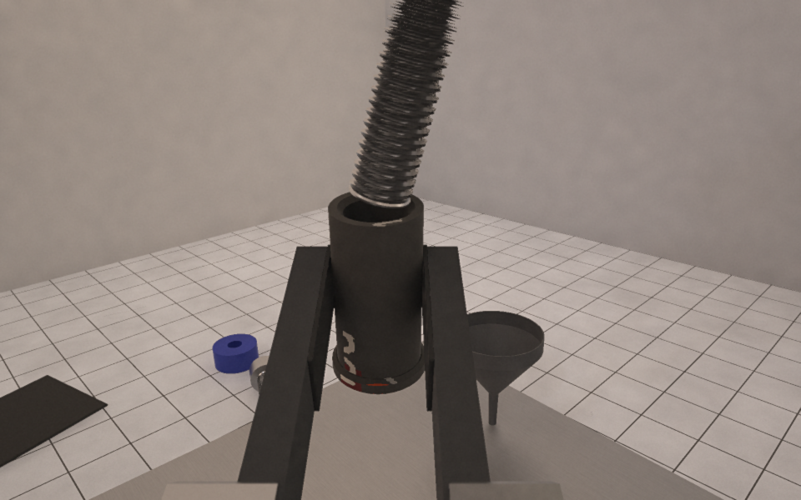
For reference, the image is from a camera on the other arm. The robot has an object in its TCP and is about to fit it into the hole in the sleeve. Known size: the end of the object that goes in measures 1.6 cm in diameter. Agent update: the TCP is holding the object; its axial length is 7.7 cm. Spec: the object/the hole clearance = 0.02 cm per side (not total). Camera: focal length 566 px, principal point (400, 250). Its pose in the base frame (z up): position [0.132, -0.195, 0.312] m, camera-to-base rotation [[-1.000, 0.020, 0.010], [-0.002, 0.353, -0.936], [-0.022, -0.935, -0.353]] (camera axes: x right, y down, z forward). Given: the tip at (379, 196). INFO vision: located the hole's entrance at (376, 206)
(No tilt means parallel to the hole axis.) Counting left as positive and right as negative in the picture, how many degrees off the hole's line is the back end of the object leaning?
-14°

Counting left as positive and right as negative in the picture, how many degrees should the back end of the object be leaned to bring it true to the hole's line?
14°

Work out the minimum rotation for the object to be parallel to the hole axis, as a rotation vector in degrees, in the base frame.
[-2, 14, -2]

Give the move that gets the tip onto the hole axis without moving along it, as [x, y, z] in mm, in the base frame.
[0.7, 1.5, -0.2]

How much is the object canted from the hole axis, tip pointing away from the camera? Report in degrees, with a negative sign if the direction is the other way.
-1

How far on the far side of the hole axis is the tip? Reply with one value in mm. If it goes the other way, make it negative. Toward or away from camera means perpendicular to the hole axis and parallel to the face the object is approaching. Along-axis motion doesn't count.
1.5
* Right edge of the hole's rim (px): (409, 205)
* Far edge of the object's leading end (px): (378, 186)
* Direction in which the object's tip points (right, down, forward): [-0.25, 0.87, 0.42]
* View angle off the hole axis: 67 degrees
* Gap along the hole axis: 1.9 mm
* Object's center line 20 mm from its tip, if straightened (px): (377, 115)
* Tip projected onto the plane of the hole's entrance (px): (379, 203)
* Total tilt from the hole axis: 14 degrees
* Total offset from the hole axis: 1.7 mm
